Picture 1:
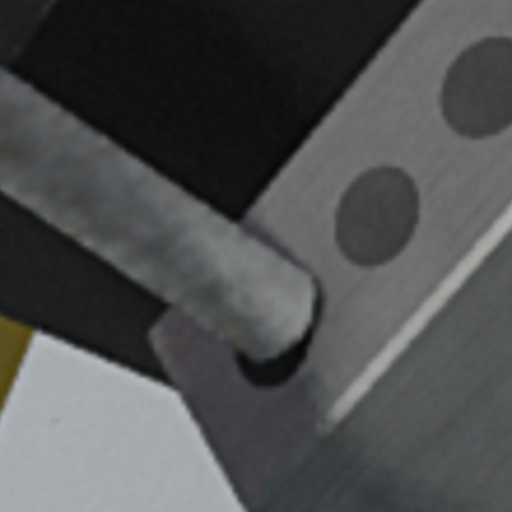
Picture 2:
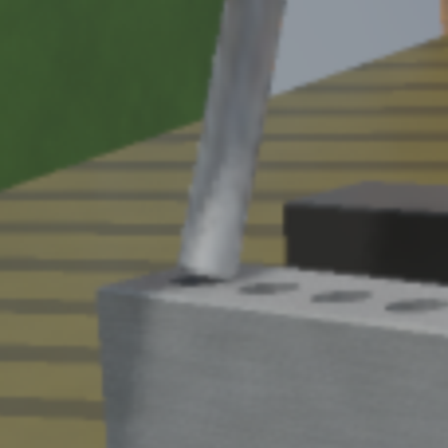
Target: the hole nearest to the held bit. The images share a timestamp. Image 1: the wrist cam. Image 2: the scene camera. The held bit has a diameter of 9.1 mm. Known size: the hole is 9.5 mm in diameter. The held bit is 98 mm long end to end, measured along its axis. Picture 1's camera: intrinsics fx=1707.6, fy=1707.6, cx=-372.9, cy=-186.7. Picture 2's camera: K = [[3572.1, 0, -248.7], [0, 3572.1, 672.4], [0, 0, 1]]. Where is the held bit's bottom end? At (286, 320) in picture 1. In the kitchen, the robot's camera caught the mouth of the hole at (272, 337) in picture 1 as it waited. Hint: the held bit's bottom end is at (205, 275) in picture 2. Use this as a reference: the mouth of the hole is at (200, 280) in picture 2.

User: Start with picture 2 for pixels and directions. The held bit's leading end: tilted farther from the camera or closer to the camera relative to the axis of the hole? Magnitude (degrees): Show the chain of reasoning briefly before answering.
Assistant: If it were straight, the held bit would be seen about 80° from end-on
It's seen about 89° from end-on
Its rear end leans 89 - 80 = 9° farther from the camera, so its leading end points closer to the camera
Answer: 9° closer

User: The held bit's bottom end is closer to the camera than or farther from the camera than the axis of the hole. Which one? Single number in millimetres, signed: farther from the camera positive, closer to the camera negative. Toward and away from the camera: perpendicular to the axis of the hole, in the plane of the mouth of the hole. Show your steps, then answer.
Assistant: Picture 2: leading end at (205, 275), hole at (200, 280)
Picture 1: leading end at (286, 320), hole at (272, 337)
Let g be the gap along the axis, d the offset away from picture 2's camera, and s the offset to the right in picture 2
s ≈ 0.9 mm
In picture 2 it looks 0.7 mm out along the axis: 0.98 g + 0.18 d = 0.7
In picture 1 it looks -0.6 mm out along the axis: 0.75 g + 0.62 d + 0.24 s = -0.6
Solving: g = 1.2 mm, d = -2.8 mm
Answer: -2.8
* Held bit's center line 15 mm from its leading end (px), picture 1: (150, 229)
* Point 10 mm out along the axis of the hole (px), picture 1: (189, 299)
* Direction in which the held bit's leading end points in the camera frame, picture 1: [0.83, 0.56, 0.02]
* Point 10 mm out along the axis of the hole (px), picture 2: (196, 215)
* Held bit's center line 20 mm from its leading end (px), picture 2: (229, 145)
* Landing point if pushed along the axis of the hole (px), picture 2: (206, 282)
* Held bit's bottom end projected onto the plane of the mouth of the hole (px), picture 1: (296, 325)

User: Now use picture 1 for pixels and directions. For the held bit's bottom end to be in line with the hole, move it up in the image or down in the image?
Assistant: Down

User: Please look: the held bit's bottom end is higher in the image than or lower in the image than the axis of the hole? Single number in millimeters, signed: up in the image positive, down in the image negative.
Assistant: 1.9
